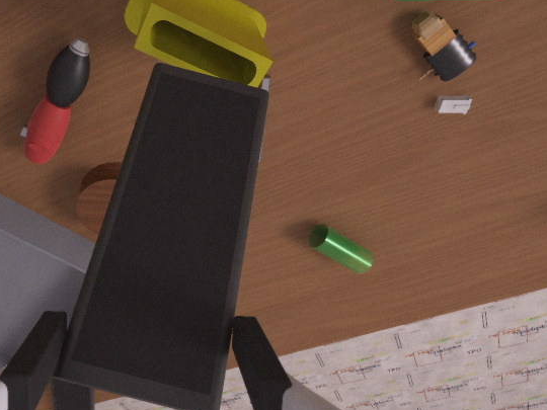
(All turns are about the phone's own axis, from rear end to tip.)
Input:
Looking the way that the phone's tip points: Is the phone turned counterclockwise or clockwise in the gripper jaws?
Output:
clockwise
